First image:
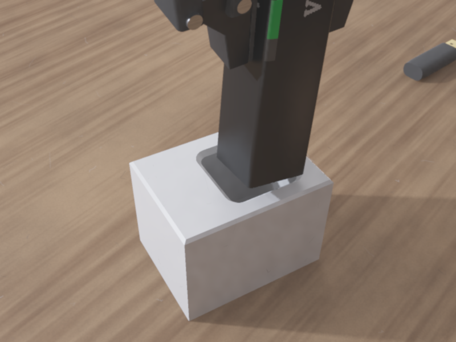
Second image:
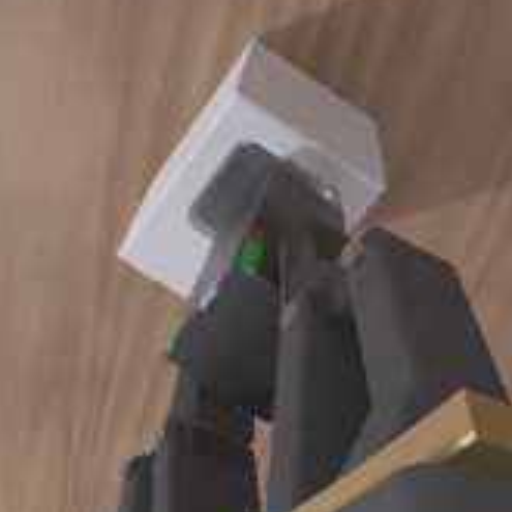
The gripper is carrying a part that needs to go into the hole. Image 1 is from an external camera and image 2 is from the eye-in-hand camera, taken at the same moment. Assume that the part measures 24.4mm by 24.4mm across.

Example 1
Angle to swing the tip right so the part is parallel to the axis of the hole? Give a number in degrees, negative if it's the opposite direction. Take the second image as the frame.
-2
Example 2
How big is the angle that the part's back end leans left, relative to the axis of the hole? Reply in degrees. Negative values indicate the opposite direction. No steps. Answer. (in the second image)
+2
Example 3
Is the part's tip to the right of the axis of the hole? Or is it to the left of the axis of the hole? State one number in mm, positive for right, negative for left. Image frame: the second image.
+5.2
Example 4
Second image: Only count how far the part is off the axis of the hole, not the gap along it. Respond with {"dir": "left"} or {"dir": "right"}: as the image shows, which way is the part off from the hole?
{"dir": "right"}
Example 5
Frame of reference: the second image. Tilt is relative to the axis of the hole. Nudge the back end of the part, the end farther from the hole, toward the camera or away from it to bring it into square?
Away from it
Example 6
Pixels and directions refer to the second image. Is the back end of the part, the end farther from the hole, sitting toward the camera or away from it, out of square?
Toward the camera
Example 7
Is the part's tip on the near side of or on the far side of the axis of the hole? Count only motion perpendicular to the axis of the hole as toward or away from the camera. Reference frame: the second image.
Far side
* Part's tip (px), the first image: (259, 165)
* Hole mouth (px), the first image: (248, 165)
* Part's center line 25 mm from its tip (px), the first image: (267, 104)
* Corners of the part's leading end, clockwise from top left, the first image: (216, 157), (267, 145), (302, 174), (249, 189)
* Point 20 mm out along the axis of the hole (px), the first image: (250, 123)
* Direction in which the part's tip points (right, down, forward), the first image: [-0.08, 0.84, 0.54]
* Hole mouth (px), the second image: (263, 209)
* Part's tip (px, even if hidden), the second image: (281, 222)
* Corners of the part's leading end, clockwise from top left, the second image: (271, 161), (344, 213), (292, 279), (220, 230)
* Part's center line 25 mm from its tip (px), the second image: (273, 260)
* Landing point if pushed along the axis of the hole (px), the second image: (282, 216)
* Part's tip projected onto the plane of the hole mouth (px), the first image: (258, 171)
